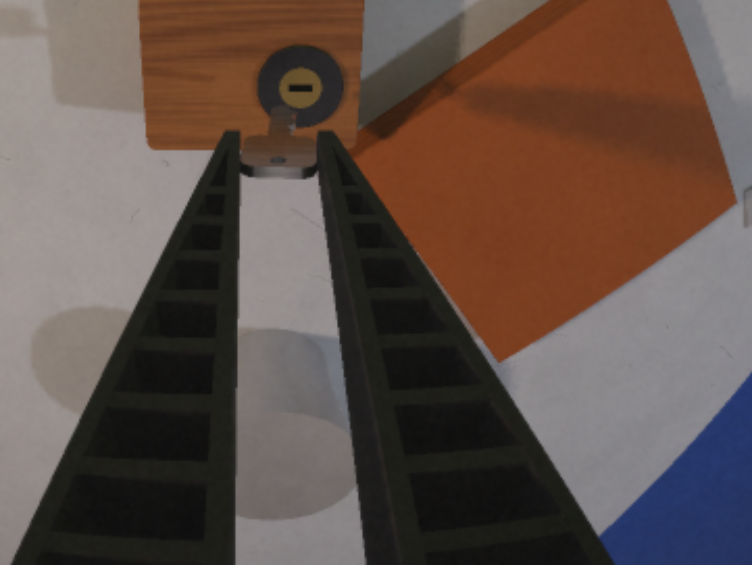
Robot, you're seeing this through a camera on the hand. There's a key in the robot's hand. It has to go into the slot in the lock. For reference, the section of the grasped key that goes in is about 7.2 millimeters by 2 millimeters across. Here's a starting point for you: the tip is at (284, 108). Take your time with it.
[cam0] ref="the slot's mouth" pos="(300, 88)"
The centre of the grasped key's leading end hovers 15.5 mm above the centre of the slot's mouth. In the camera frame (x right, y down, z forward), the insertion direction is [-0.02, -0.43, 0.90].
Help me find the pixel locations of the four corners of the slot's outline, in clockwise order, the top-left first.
(288, 84), (312, 84), (312, 91), (288, 91)
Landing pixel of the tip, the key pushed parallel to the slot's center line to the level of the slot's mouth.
(282, 91)
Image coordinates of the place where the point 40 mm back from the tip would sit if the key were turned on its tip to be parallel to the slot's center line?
(292, 168)
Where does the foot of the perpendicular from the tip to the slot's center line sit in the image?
(304, 105)
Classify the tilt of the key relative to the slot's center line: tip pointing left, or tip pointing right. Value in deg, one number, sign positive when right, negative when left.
5
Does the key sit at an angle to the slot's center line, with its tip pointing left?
No
